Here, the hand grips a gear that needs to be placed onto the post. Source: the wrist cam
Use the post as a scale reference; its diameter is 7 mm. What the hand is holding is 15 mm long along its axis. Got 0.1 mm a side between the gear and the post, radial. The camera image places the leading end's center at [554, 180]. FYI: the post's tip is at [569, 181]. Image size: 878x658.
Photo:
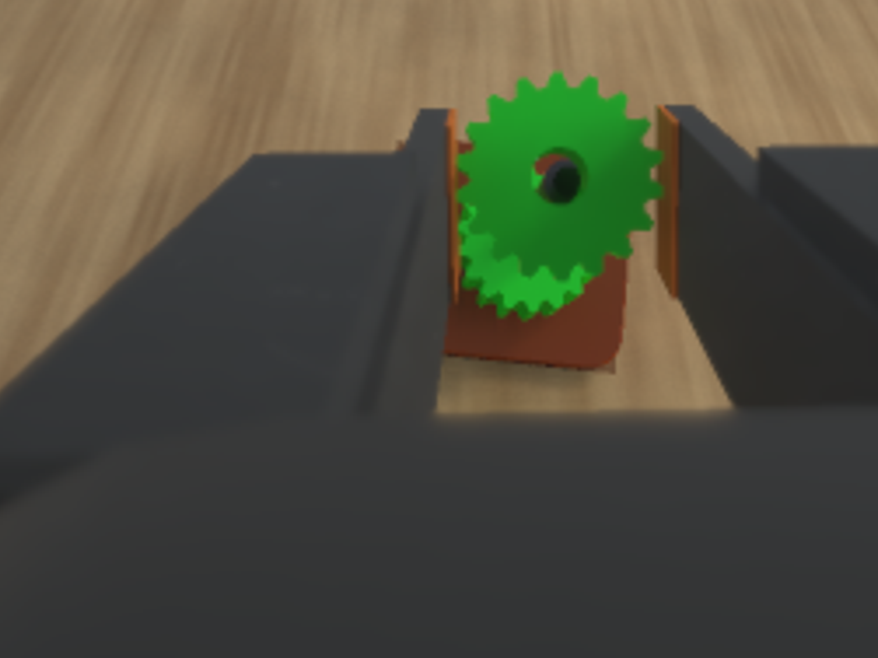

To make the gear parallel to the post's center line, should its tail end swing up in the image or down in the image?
Up

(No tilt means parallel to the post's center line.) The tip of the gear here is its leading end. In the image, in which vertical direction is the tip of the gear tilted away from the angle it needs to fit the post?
Up

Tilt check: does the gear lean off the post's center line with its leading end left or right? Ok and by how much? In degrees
Right, 4.7°
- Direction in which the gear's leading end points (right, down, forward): [-0.01, 0.08, 1.00]
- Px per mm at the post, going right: 7.2
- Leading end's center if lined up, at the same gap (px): [572, 177]
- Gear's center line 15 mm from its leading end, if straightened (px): [569, 156]
